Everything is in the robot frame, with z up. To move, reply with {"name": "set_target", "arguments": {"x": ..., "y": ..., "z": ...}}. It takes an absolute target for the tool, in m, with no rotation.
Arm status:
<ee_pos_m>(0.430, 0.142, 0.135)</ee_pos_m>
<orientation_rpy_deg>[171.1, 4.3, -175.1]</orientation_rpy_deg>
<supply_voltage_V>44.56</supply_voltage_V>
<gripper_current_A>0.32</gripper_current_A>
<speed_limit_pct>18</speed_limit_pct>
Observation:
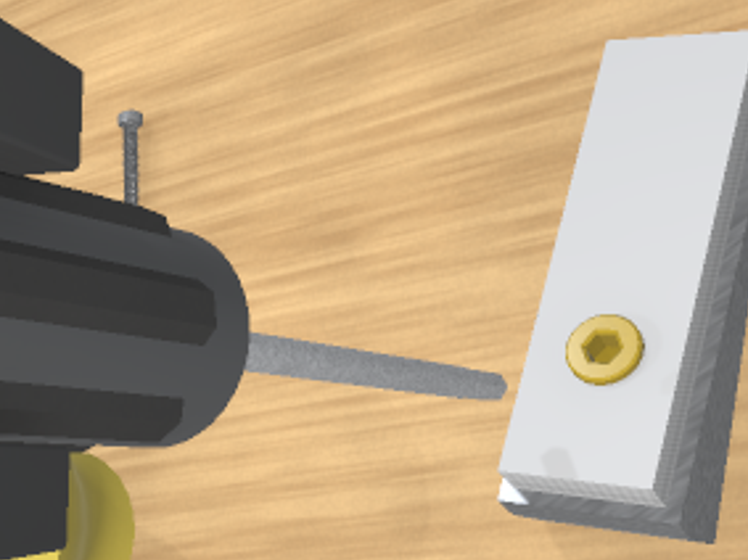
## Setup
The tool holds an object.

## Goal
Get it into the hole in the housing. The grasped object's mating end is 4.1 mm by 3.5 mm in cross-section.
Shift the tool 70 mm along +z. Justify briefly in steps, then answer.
Now at (0.430, 0.142, 0.135)
Move by (0.000, 0.000, 0.070)
x: 0.430 + 0.000 = 0.430
y: 0.142 + 0.000 = 0.142
z: 0.135 + 0.070 = 0.205
So: {"name": "set_target", "arguments": {"x": 0.430, "y": 0.142, "z": 0.205}}

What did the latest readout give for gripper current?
0.32 A
